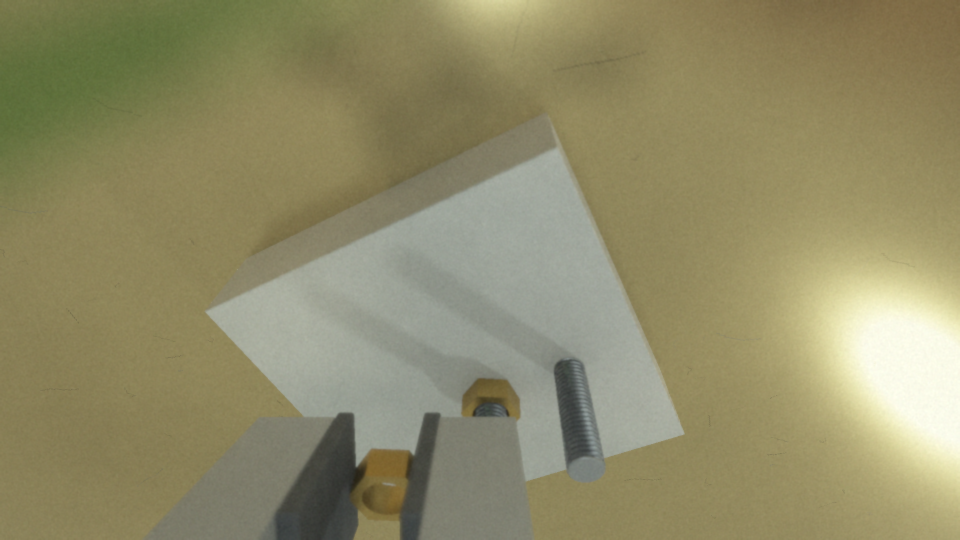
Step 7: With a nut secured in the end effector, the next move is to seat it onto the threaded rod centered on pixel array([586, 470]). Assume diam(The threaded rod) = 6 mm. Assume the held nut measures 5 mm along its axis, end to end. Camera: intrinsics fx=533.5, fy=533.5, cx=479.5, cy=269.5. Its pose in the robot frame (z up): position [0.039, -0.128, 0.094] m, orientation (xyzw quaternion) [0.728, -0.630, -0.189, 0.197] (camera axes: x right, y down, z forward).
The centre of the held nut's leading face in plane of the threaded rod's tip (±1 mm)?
yes
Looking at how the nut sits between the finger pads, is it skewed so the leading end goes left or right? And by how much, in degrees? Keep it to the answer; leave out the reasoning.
0°
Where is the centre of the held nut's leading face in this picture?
[391, 470]
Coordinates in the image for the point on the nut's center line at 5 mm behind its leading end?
[386, 498]
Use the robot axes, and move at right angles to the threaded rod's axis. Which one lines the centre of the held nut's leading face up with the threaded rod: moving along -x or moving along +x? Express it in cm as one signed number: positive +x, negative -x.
0.43
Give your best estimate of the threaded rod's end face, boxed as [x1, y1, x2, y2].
[567, 458, 606, 483]
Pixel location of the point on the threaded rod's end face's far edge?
[584, 483]
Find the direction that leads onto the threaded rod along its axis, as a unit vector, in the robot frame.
[0.00, 0.00, -1.00]
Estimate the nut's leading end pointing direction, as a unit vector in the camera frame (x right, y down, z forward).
[0.00, -0.50, 0.87]
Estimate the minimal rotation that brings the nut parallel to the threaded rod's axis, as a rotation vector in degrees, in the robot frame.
[-1, -2, 0]
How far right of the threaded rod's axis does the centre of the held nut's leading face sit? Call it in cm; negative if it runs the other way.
-2.94
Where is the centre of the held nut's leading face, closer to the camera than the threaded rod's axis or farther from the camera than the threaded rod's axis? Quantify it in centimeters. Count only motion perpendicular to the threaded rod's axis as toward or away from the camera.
farther, 0.04 cm
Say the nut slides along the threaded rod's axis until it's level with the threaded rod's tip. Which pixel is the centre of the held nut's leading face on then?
[391, 468]
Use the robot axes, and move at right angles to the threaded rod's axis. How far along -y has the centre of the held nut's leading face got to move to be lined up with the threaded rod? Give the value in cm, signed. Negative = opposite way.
2.91
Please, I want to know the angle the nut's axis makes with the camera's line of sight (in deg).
51°
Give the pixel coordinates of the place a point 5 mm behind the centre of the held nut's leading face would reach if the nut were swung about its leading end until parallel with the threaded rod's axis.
[385, 499]
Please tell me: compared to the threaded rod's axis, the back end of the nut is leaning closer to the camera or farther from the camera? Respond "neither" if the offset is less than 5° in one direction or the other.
neither
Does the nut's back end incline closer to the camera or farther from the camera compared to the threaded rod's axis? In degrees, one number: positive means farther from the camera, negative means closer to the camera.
-2
